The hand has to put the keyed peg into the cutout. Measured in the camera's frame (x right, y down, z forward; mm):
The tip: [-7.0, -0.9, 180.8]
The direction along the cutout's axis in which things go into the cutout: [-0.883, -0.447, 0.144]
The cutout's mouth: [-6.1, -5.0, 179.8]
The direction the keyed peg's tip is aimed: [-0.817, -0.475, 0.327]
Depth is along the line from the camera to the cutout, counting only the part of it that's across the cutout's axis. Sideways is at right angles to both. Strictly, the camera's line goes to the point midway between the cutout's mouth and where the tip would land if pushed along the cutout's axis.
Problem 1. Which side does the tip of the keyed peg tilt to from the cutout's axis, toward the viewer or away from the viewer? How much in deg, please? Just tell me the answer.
11° away
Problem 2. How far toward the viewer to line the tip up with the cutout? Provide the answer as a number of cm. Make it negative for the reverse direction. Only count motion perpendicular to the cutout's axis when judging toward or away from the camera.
+0.11
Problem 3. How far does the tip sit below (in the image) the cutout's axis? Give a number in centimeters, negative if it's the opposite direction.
+0.41
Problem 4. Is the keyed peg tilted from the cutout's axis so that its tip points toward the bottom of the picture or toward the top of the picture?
Up
